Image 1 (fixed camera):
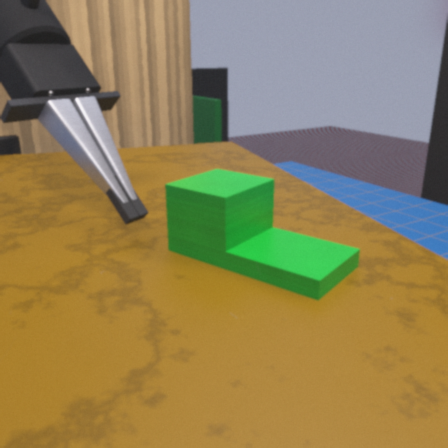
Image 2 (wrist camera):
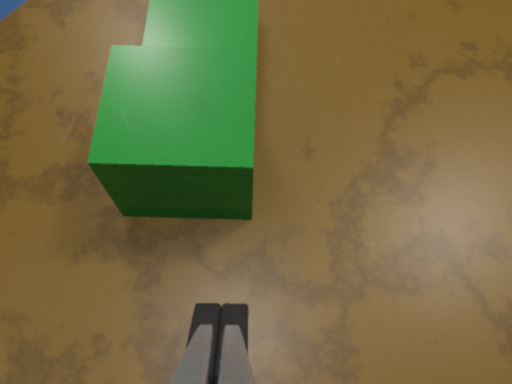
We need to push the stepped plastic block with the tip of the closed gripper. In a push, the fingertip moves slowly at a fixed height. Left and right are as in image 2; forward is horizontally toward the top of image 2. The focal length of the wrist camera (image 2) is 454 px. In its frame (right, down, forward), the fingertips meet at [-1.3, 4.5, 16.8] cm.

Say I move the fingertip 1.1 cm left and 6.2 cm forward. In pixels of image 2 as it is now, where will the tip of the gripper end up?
[199, 165]

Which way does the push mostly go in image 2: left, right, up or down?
up

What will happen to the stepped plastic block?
It slides along with almost no turn.

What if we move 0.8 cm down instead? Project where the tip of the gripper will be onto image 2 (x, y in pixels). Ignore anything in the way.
[222, 317]

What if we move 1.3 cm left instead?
[185, 313]

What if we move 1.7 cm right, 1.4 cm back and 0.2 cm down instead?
[266, 354]

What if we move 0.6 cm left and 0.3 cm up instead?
[203, 312]

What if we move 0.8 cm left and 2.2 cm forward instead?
[201, 257]
